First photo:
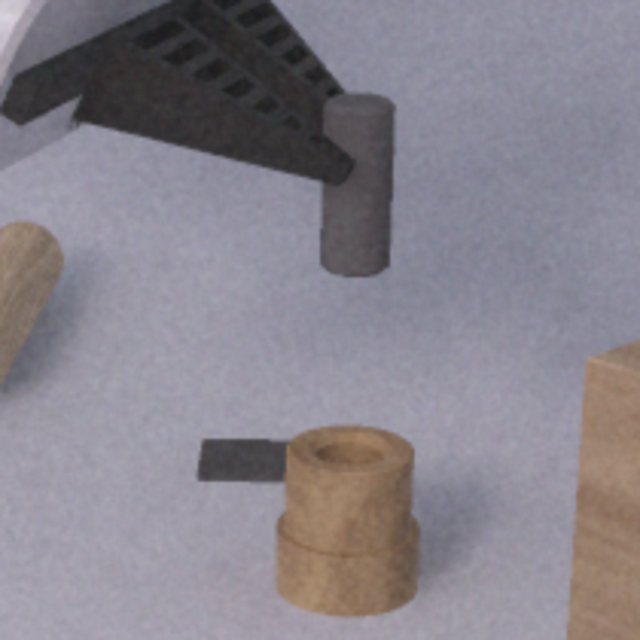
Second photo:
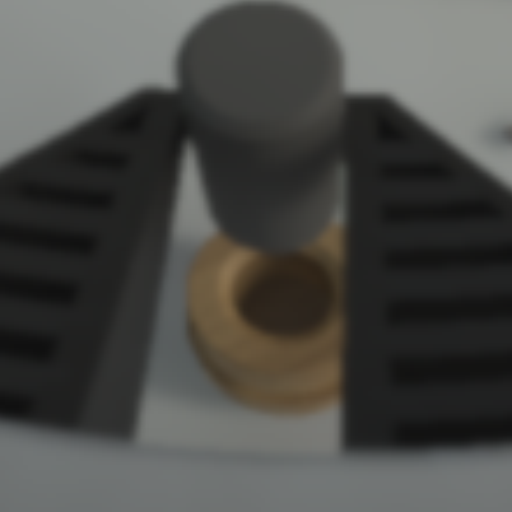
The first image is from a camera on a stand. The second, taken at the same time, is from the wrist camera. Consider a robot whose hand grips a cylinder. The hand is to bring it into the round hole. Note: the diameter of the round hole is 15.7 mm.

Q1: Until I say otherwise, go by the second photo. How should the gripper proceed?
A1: It's lined up and straight, so push it straight in.

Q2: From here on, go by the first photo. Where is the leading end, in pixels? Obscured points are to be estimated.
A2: [354, 268]

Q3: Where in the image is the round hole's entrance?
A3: [349, 448]

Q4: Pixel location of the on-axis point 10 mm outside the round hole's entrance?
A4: [351, 407]

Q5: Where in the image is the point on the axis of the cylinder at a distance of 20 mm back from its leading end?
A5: [357, 181]

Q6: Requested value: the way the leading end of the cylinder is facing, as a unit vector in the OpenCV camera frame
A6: [0.03, 0.92, 0.39]

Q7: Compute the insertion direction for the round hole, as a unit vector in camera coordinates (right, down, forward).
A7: [0.03, 0.92, 0.39]

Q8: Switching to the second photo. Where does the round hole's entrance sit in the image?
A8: [282, 289]

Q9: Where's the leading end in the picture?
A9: [272, 200]

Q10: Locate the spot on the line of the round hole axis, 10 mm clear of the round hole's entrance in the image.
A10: [280, 272]

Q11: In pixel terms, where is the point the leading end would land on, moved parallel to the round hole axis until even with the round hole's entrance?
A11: [283, 289]

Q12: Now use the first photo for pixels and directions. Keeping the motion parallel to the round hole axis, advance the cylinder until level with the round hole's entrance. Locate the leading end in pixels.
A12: [350, 448]
